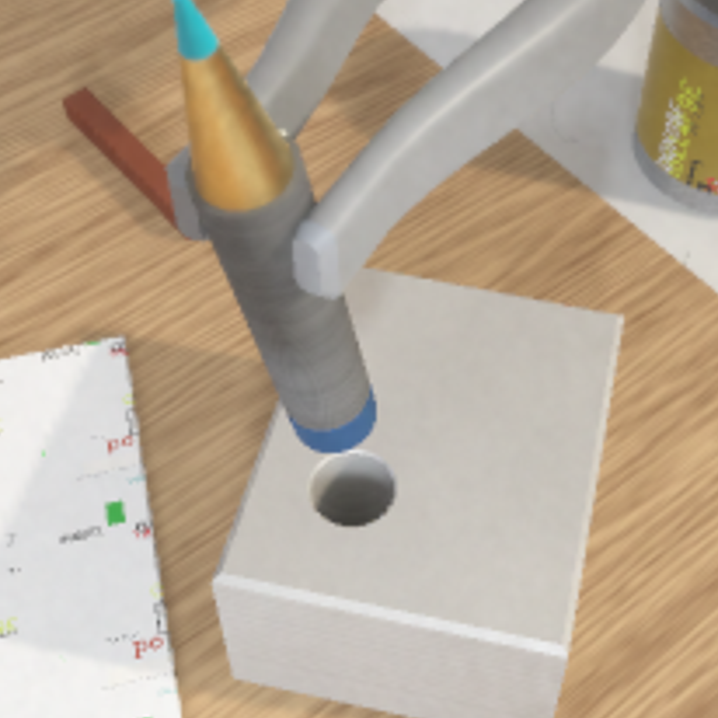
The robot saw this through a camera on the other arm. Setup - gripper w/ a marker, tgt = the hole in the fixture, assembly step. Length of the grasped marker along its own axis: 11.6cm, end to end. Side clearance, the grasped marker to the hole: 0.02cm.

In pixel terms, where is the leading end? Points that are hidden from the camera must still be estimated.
[335, 416]
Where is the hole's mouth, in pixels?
[352, 487]
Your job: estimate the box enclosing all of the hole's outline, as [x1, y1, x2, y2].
[310, 452, 394, 524]
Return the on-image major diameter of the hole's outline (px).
84 px
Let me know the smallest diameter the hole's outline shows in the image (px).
72 px
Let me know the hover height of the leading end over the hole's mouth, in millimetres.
19.7 mm
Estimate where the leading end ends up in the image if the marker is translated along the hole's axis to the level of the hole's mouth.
[338, 470]
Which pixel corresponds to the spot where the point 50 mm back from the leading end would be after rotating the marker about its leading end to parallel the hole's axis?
[325, 244]
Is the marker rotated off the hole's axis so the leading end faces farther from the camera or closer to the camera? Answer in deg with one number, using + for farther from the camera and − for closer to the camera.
8.2
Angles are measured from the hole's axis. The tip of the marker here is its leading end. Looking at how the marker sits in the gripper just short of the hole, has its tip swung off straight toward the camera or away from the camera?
Its tip has swung 8.2° away from the camera.
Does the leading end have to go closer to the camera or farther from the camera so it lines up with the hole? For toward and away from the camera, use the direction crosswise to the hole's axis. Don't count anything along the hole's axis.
closer
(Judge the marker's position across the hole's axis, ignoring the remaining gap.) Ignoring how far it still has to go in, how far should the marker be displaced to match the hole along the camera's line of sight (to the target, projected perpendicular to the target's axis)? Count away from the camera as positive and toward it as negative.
-4.3 mm
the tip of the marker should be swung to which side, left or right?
left
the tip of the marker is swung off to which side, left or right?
right
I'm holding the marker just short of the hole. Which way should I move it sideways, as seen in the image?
Right.
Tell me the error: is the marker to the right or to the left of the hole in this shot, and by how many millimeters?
To the left, 2.6 millimeters
